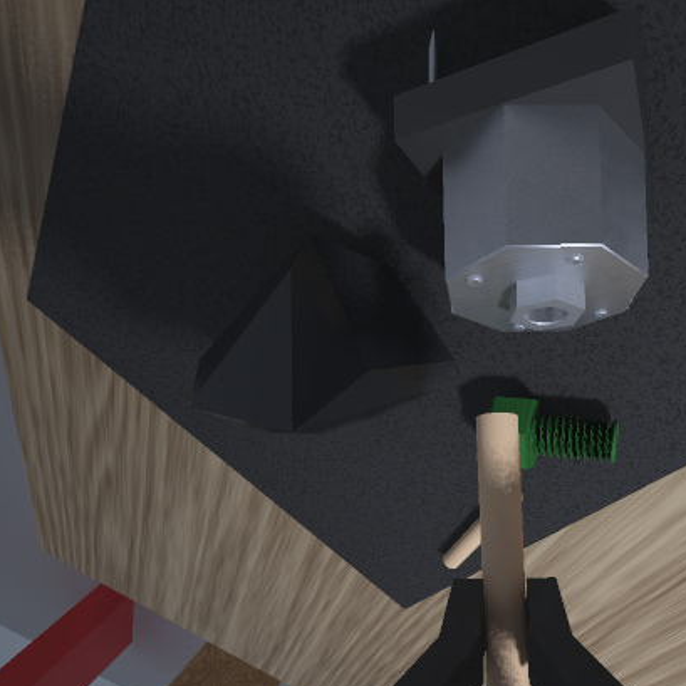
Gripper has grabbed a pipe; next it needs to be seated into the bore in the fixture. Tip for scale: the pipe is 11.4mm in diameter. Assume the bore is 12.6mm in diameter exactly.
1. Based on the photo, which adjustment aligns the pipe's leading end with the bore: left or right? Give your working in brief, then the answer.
Leading end at [496, 417], bore at [546, 316]
Gap along the axis ≈ 34.8 mm
Pushed straight in, it lands at [493, 290]
Its miss has a component of 51.8 px left
Scale that way ≈ 3.43 px/mm
Offset = 51.8 / 3.43 = 15.1 mm
Answer: right
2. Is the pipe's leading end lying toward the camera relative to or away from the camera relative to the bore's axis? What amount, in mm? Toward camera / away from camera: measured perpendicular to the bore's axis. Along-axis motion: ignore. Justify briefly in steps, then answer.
Leading end at [496, 417], bore at [546, 316]
Gap along the axis ≈ 34.8 mm
Pushed straight in, it lands at [493, 290]
Its miss has a component of 28.2 px toward the camera
Scale that way ≈ 1.45 px/mm
Offset = 28.2 / 1.45 = 19.4 mm
Answer: toward, 19.4 mm
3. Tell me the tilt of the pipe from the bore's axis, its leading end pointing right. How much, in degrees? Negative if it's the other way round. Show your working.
Leading end at [496, 417]
50 mm back along its center line: [504, 602]
If it were straight, that would be at [501, 602]
The difference has a component of 3.1 px right
At about 3.72 px/mm, that's 3.1 / 3.72 = 0.8 mm
Its rear end leans asin(0.8 / 50) = 1° that way, so its leading end points left
Answer: -1
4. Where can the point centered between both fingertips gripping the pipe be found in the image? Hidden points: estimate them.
[505, 603]
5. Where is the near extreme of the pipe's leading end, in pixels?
[495, 412]
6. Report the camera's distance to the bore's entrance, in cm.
16.6 cm
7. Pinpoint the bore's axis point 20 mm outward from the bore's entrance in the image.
[548, 380]
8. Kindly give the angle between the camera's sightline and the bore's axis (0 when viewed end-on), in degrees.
68 degrees
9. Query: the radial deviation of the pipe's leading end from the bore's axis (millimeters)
24.6 mm
